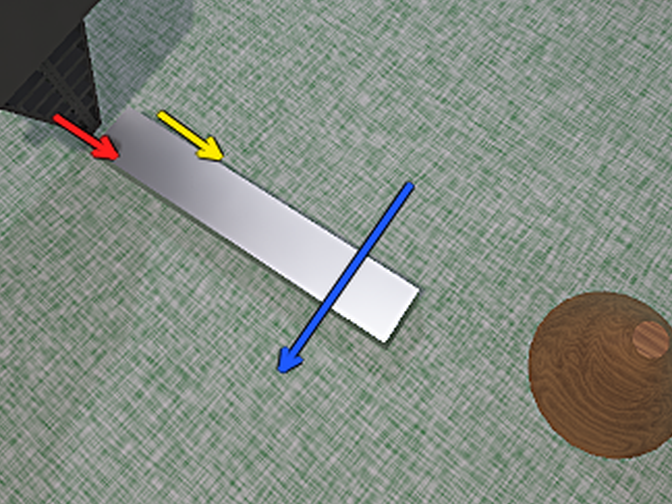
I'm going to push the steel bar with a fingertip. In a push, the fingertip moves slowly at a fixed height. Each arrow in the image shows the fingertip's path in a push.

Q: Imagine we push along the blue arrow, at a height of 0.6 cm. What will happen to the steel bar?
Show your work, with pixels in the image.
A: The push goes from (409, 185) to (282, 368).
In the image, it goes mostly down.
The center of mass is at (251, 222).
The push's line passes right of the center of mass.
Pushing down, right of the center of mass, turns it clockwise.
Answer: It slides, and turns clockwise by about 40° (seen from above).
